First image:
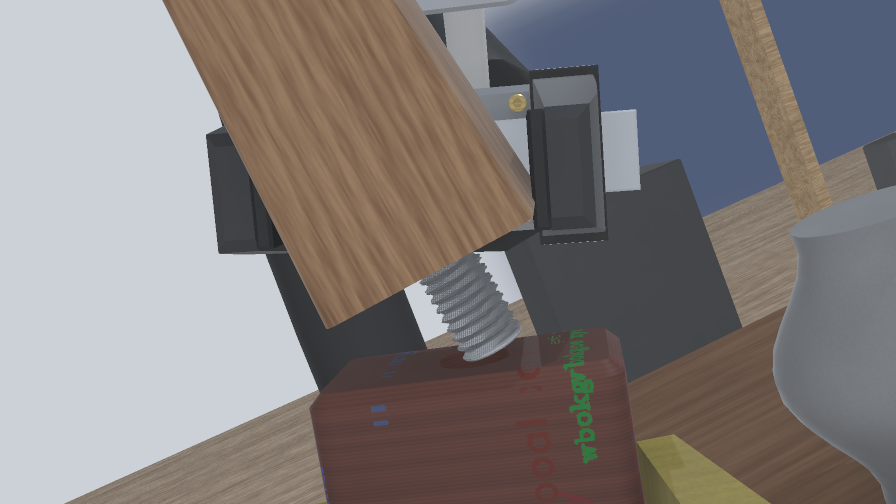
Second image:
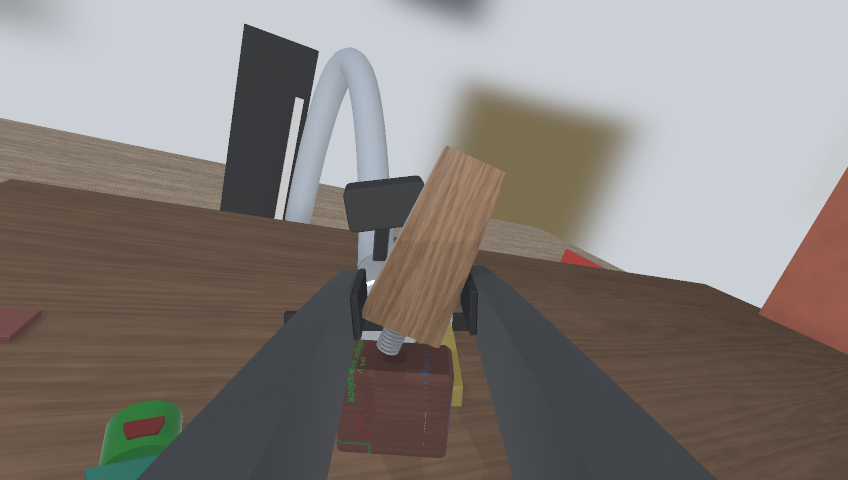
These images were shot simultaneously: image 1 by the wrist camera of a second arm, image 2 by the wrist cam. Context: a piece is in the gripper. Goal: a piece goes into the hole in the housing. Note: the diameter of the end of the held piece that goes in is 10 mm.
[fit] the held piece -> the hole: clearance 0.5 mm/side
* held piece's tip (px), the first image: (493,344)
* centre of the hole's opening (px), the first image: (474,357)
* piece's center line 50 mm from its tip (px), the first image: (318,41)
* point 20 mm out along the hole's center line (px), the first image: (452,226)
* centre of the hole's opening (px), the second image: (395,355)
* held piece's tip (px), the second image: (387,348)
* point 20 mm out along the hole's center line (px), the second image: (397,311)
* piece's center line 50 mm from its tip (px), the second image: (437,238)
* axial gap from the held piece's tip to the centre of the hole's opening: 2.1 mm
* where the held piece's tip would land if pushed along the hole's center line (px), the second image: (387,352)
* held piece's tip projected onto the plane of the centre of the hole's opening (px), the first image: (495,358)
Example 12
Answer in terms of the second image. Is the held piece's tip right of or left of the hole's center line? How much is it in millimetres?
left, 3.3 mm
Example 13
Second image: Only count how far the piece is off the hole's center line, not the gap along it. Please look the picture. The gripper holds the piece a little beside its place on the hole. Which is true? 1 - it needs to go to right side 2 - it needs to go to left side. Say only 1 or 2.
1
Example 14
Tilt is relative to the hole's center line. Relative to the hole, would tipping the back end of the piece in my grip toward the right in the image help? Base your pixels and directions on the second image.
No
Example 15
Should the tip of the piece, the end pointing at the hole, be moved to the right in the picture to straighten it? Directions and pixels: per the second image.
Yes
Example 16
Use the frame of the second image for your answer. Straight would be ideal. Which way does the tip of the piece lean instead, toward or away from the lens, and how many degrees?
Toward the lens, 2.9°
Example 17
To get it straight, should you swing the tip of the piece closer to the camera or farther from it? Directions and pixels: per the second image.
farther
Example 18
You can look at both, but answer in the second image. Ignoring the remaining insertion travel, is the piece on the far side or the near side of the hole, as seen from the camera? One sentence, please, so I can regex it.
It is on the far side.
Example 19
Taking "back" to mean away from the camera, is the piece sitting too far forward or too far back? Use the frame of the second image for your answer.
too far back
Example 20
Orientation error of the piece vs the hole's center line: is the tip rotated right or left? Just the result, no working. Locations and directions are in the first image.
right
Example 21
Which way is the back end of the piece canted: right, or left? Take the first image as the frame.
It's canted left.
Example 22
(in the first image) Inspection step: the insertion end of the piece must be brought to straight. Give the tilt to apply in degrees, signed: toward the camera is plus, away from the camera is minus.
1.7°
